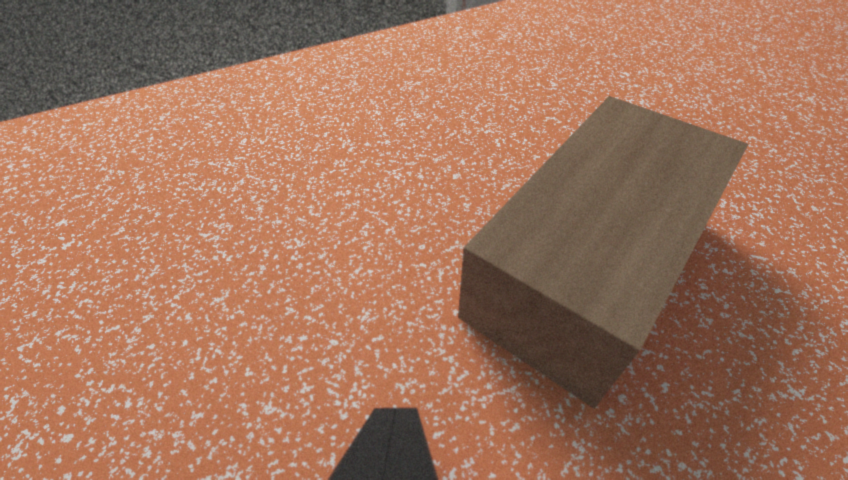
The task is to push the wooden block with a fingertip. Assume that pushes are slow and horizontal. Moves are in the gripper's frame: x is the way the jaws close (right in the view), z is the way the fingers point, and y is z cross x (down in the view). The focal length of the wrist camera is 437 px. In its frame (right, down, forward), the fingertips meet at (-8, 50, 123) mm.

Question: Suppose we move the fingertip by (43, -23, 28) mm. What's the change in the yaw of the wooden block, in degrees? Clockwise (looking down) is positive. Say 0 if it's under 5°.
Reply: 0
